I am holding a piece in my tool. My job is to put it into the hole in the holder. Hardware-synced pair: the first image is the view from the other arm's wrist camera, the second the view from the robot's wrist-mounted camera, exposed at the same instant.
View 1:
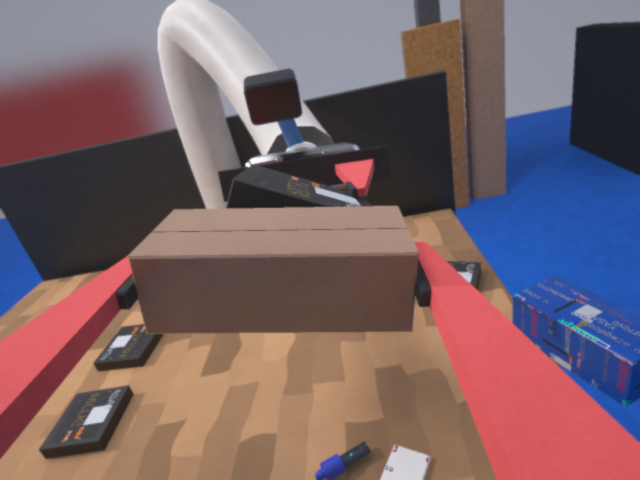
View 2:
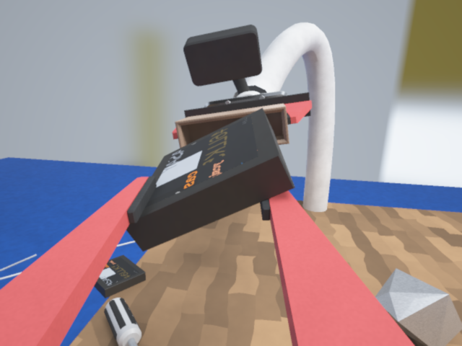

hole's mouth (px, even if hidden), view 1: x=287, y=240
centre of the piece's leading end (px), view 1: x=307, y=218
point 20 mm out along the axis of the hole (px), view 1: x=292, y=216
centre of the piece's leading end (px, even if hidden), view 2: x=217, y=143
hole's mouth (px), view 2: x=231, y=132
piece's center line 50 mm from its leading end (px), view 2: x=208, y=187
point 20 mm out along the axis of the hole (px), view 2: x=226, y=138
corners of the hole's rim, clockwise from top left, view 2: x=179, y=125, x=281, y=111, x=284, y=139, x=184, y=151
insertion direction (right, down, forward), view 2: [0.12, -0.27, 0.96]
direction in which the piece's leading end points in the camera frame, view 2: [0.02, -0.41, 0.91]
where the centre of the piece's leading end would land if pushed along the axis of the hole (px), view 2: x=223, y=136
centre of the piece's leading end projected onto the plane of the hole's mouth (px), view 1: x=303, y=245

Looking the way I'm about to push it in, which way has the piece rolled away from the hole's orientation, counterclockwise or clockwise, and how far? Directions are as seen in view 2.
Counterclockwise, 18°.

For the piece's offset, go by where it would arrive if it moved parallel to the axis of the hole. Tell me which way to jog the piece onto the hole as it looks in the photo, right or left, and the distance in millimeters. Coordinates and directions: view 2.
Right, 4.5 millimeters

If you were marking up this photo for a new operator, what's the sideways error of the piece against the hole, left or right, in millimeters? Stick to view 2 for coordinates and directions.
Left, 4.5 mm

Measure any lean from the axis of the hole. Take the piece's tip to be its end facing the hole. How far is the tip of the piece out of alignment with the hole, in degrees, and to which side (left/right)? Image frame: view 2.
6 degrees, left

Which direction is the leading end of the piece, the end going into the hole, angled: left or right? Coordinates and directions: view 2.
left

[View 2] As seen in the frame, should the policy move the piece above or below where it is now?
Above

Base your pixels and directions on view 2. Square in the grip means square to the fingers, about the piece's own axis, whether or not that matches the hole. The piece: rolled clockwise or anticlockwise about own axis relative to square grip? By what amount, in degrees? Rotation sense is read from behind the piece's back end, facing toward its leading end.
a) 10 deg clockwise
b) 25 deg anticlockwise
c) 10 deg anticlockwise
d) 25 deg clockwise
b

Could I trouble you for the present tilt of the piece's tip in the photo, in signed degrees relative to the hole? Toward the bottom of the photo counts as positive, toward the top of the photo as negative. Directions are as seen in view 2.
-8°

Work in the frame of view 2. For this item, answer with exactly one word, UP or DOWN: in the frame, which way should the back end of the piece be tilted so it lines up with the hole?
UP
